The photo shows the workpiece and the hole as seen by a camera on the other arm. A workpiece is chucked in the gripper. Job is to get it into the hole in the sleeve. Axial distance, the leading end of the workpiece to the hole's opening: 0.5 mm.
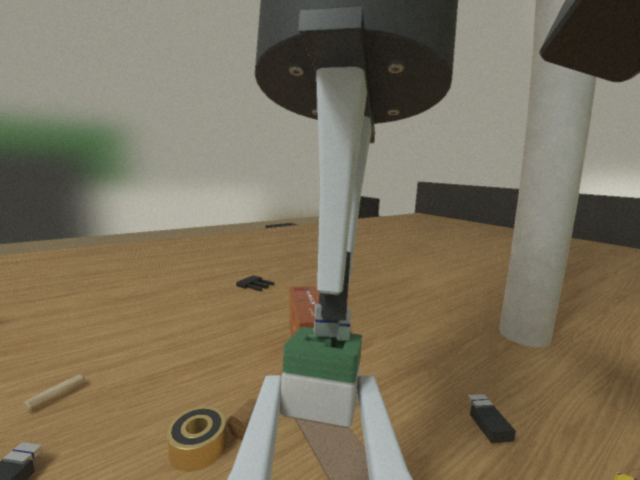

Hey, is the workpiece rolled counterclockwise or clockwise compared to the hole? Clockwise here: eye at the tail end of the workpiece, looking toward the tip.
Counterclockwise
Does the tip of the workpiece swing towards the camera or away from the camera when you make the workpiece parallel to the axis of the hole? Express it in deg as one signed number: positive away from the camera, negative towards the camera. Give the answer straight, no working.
-1.3
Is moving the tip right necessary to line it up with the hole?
No
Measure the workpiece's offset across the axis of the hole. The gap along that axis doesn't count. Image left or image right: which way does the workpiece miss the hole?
Image right
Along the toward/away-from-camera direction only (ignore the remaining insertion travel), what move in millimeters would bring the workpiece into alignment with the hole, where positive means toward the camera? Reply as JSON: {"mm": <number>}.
{"mm": 4.4}
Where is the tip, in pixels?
(330, 334)
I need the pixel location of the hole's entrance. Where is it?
(325, 339)
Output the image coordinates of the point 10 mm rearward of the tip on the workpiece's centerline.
(331, 308)
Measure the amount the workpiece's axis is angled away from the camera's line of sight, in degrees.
72.2°
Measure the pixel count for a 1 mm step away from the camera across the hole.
0.9
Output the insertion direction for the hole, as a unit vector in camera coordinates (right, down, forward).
[-0.07, 1.00, 0.01]
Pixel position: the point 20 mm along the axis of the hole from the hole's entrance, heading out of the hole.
(329, 283)
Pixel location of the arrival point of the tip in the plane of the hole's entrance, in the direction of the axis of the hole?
(330, 336)
